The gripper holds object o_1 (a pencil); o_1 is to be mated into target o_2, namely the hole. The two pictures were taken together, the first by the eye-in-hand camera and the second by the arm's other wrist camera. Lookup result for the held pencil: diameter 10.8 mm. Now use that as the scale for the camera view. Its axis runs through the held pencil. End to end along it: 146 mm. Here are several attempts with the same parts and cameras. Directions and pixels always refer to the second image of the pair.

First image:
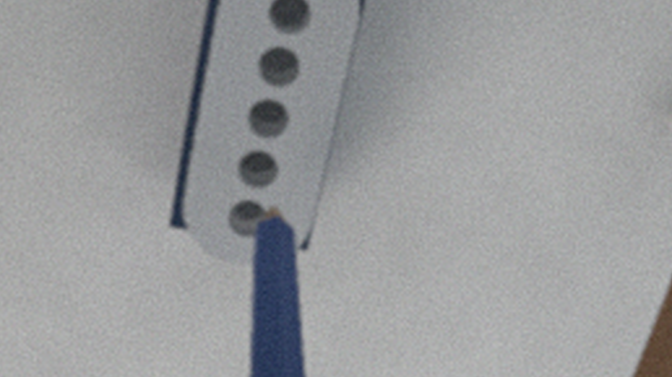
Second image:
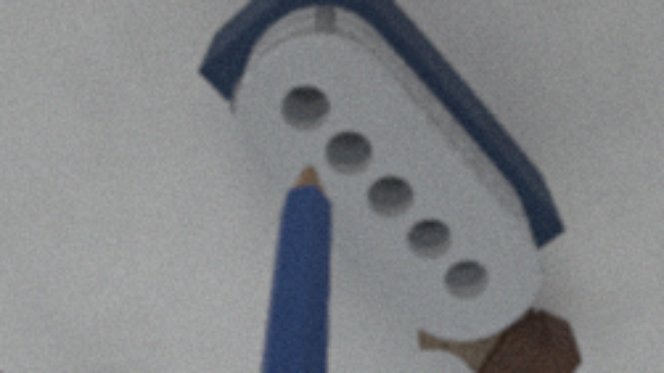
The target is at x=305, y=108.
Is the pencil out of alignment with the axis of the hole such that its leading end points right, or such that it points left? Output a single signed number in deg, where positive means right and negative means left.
0

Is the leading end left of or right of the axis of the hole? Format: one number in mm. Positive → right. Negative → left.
2

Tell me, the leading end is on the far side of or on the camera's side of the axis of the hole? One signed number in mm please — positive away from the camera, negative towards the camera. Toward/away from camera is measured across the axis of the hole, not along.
10

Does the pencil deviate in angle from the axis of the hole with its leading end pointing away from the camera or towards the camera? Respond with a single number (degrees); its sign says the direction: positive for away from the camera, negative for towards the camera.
0

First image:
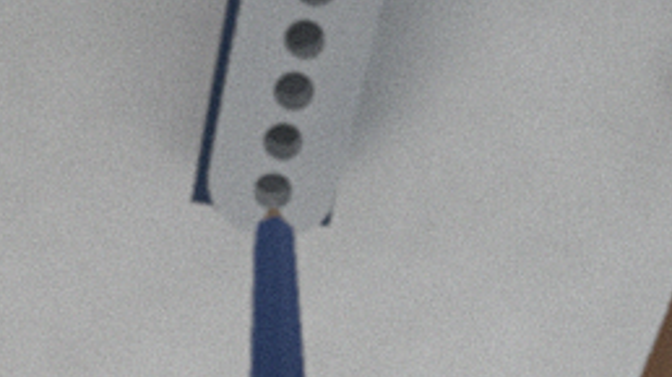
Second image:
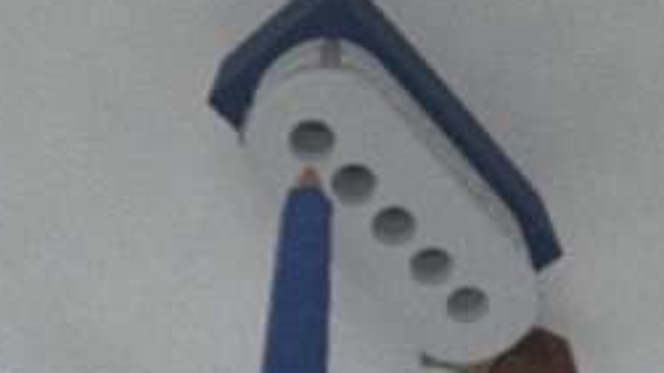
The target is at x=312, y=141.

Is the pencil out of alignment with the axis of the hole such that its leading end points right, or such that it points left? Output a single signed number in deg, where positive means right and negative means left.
0

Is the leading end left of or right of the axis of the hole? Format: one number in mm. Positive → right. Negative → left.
0

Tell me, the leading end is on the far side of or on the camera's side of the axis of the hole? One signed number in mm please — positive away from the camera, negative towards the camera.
0

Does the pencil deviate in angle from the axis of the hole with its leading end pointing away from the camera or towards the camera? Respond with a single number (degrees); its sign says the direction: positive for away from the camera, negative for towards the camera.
0

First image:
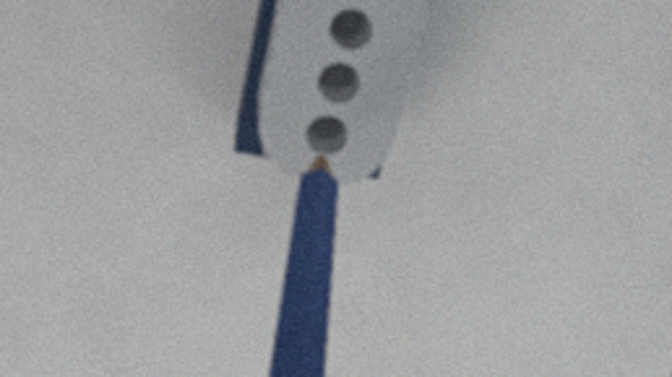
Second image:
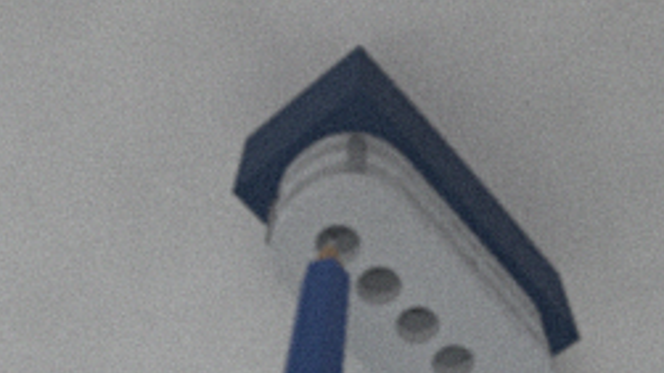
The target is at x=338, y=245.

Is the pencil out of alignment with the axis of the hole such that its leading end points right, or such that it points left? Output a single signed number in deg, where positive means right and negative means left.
2

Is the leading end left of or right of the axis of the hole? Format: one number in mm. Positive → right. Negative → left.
-2

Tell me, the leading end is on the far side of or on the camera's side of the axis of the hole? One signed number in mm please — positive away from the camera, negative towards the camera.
-3

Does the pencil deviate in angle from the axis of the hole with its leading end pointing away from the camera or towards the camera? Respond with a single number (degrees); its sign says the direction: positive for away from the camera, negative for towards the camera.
8

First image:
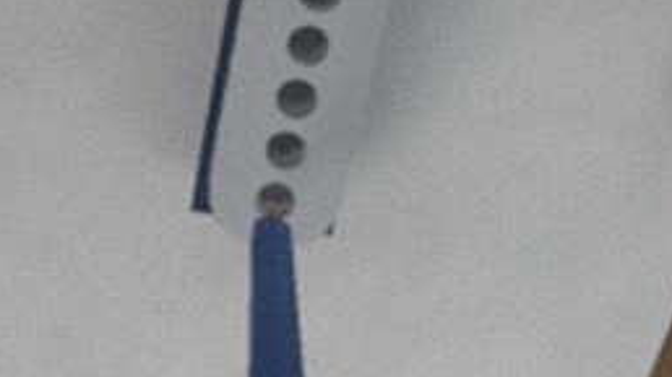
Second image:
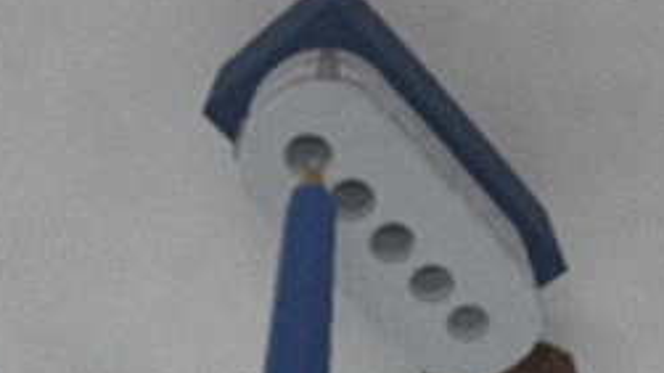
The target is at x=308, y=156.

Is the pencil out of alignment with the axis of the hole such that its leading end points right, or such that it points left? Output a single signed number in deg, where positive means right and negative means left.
0

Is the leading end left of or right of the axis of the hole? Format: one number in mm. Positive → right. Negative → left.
2

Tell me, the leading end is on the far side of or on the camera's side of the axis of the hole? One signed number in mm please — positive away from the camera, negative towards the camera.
-1

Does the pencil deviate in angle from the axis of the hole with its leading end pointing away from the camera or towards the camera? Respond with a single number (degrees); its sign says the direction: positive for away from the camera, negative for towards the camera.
0

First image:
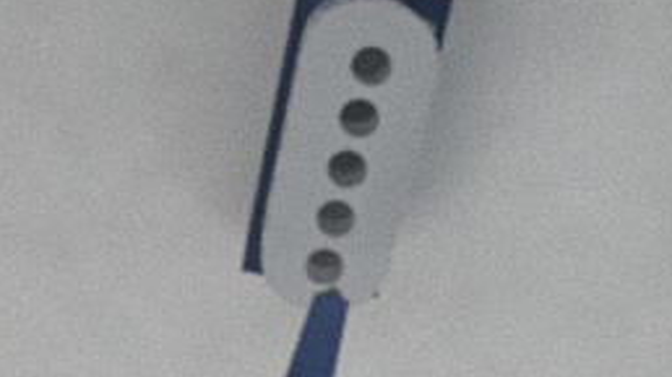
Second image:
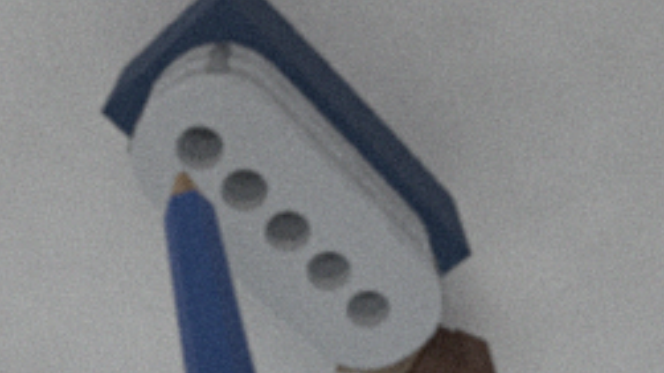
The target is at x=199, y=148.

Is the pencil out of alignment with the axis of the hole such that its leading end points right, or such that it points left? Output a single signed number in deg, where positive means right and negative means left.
-9

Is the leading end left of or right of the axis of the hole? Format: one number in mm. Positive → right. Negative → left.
-3

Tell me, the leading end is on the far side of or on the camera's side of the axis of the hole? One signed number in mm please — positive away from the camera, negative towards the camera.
2
